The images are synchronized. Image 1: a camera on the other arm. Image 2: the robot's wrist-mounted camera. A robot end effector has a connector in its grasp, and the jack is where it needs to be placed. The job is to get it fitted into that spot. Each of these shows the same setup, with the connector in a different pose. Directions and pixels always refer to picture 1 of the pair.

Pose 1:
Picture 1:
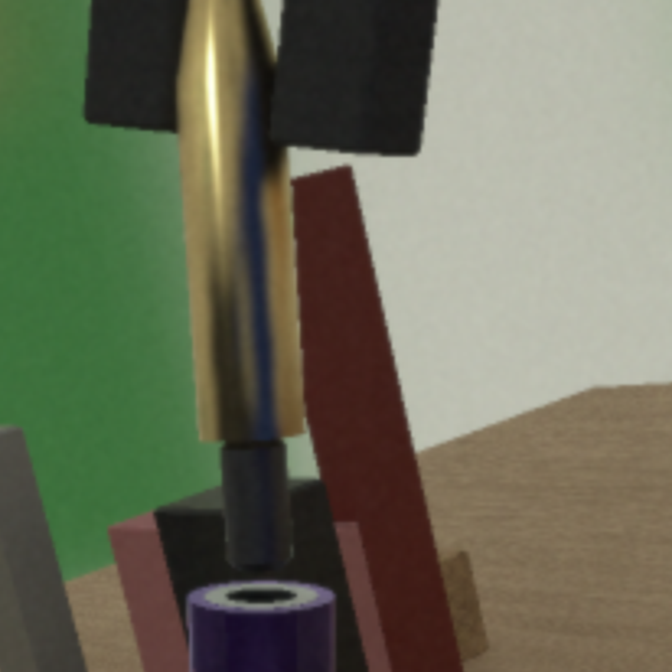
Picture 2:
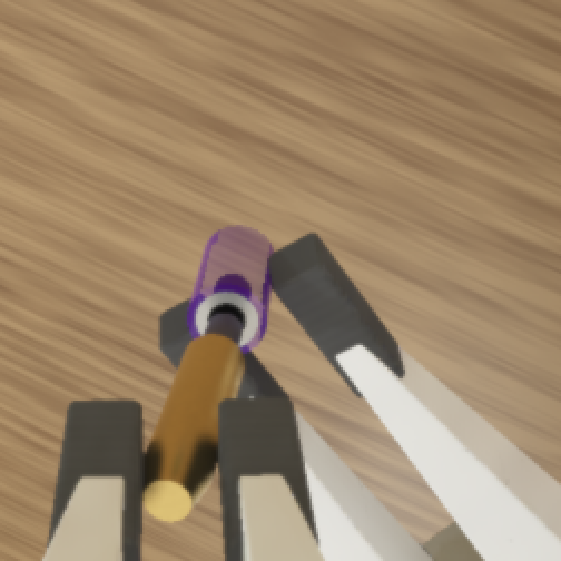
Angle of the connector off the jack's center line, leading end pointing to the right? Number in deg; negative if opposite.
3
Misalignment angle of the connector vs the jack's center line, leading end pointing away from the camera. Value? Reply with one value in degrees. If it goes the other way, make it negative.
-2
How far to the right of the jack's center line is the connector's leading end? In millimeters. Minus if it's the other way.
0

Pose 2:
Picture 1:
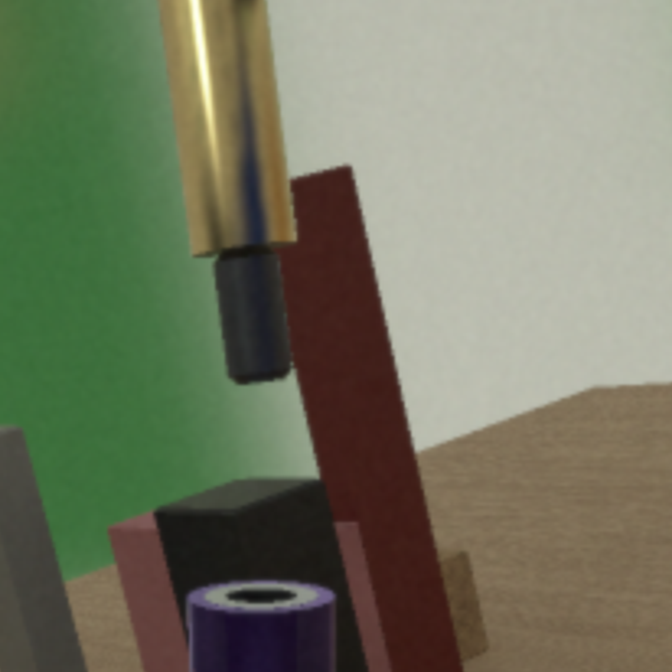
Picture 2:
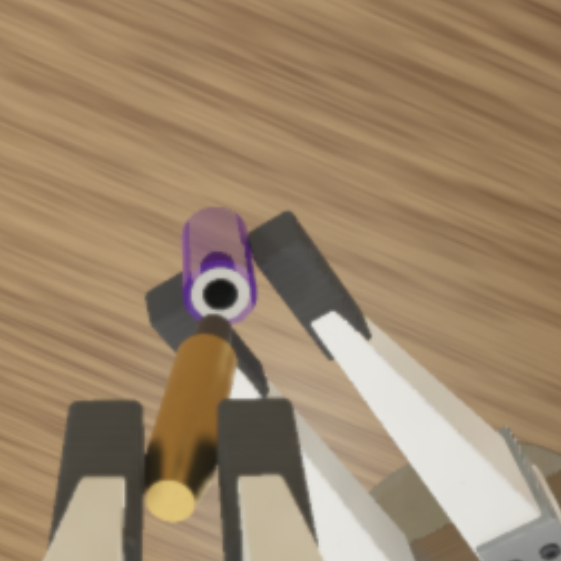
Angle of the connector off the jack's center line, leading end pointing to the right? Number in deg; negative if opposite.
7
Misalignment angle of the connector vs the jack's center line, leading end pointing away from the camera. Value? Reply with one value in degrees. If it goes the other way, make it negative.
-5
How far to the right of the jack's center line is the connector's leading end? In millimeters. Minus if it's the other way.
0
